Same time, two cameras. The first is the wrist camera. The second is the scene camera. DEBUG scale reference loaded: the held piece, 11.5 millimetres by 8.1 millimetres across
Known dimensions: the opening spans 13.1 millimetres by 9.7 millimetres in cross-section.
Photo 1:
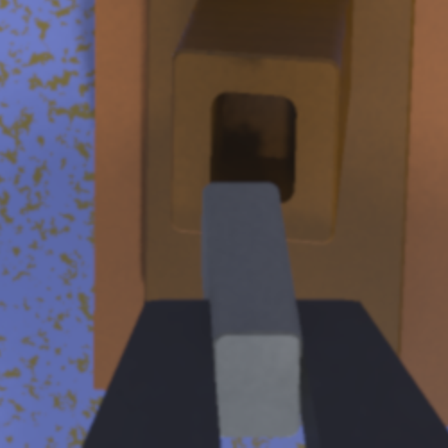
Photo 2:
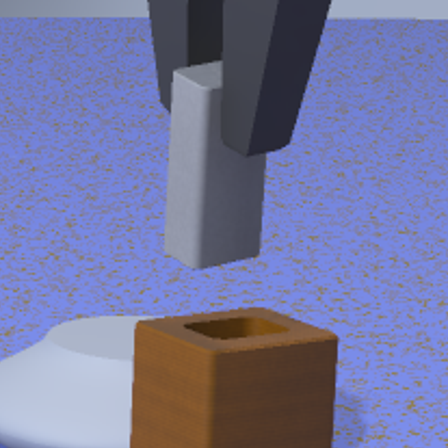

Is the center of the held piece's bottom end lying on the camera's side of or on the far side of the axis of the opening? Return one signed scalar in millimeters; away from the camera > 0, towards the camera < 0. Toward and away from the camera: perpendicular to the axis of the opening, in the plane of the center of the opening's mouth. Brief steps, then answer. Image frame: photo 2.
Photo 2: leading end at (211, 253), opening at (236, 327)
Photo 1: leading end at (239, 228), opening at (253, 148)
Let g be the gap along the axis, d the offset away from photo 2's camera, and s the offset to the right in photo 2
s ≈ -3.9 mm
In photo 2 it looks 10.0 mm out along the axis: 0.97 g + 0.24 d = 10.0
In photo 1 it looks 0.7 mm across the axis (right is positive): -0.91 d + 0.41 s = 0.7
Solving: g = 10.9 mm, d = -2.5 mm
Answer: -2.5

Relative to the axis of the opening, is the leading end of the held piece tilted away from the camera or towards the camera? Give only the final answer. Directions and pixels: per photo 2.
away

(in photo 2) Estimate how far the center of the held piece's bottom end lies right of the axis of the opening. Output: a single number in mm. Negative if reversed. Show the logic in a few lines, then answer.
Leading end at (211, 253), opening at (236, 327)
Gap along the axis ≈ 10.9 mm
Pushed straight in, it lands at (208, 330)
Its miss has a component of 28.2 px left
Scale that way ≈ 7.31 px/mm
Offset = 28.2 / 7.31 = 3.9 mm
Answer: -3.9

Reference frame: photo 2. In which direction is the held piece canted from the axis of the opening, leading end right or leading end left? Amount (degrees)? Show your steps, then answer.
Leading end at (211, 253)
20 mm back along its center line: (220, 115)
If it were straight, that would be at (218, 108)
The difference has a component of 2.1 px right
At about 7.5 px/mm, that's 2.1 / 7.5 = 0.3 mm
Its back end leans asin(0.3 / 20) = 1° that way, so its leading end points left
Answer: 1 deg left
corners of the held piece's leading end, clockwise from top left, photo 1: (202, 181), (278, 181), (276, 275), (201, 275)
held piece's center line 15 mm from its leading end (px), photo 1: (249, 313)
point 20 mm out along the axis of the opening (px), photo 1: (233, 227)
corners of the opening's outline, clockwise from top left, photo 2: (177, 324), (254, 315), (295, 331), (217, 340)
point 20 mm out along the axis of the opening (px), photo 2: (243, 185)
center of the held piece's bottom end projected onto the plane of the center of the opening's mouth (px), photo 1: (250, 185)

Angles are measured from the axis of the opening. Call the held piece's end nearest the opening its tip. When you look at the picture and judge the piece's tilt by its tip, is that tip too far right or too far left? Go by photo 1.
The tip is too far left.
